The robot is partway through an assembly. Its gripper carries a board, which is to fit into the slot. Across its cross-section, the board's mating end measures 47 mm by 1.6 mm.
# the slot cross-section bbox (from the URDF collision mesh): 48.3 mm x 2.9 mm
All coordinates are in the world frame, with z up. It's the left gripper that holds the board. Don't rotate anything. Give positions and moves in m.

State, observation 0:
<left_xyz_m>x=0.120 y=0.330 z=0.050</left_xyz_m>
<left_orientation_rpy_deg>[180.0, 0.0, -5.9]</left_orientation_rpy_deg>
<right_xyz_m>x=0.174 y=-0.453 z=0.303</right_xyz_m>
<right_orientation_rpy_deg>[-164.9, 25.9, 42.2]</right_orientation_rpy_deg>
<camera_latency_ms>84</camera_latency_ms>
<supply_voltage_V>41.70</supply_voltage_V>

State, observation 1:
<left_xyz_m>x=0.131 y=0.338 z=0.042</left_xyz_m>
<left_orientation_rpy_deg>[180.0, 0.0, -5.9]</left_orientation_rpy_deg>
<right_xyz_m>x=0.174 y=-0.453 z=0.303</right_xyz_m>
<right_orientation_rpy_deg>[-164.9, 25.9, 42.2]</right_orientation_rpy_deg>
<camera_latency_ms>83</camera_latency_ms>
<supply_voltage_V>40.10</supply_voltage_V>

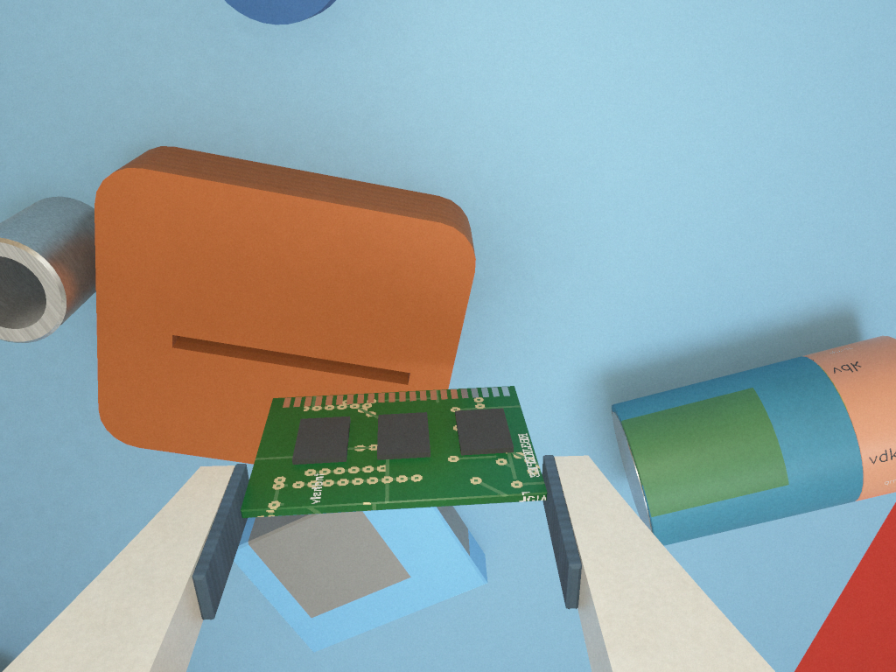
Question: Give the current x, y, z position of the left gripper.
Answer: x=0.131 y=0.338 z=0.042
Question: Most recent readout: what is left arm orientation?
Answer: [180.0, 0.0, -5.9]
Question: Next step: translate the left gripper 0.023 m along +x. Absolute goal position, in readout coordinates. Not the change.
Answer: x=0.154 y=0.338 z=0.042
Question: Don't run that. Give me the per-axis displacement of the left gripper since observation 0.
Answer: x=0.011 y=0.008 z=-0.008
